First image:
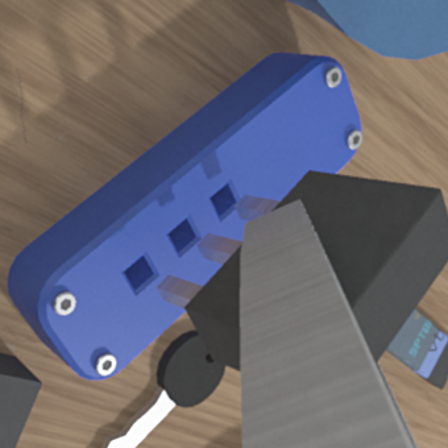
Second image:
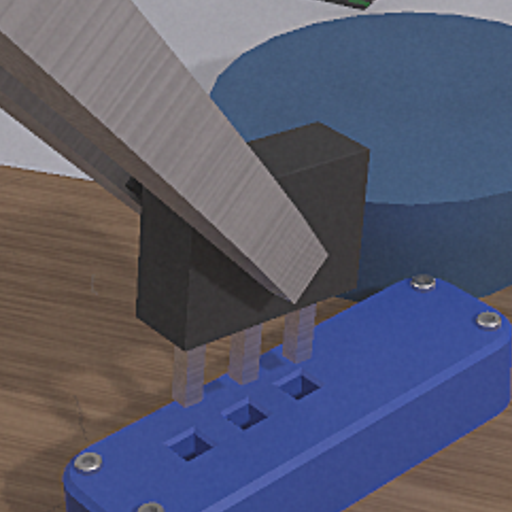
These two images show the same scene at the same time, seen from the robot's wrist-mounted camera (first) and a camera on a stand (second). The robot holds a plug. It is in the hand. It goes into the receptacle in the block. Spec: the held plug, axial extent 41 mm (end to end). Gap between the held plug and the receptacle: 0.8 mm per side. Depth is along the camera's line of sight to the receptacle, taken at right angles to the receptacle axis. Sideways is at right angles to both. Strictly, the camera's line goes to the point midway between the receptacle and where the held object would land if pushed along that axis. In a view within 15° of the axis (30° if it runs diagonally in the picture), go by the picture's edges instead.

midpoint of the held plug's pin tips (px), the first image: [205, 245]
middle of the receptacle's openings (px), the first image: [184, 236]
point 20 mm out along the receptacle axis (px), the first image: [249, 265]
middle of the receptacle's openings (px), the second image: [246, 413]
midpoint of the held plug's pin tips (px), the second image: [243, 377]
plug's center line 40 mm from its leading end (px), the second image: [259, 163]
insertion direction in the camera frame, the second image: [0.03, 0.90, 0.44]
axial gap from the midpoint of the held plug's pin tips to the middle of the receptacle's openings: 7.4 mm
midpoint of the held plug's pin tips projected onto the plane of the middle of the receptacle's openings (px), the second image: [244, 412]
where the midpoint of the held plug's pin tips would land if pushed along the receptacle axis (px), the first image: [183, 235]
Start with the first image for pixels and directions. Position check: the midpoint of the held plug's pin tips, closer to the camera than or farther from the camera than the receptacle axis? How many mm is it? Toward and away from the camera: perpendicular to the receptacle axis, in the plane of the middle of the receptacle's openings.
closer, 0.2 mm
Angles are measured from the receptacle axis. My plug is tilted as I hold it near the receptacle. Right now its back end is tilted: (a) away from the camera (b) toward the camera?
a
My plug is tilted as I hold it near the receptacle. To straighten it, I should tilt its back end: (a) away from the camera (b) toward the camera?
b
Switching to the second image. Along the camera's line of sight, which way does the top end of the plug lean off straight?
Away from the camera
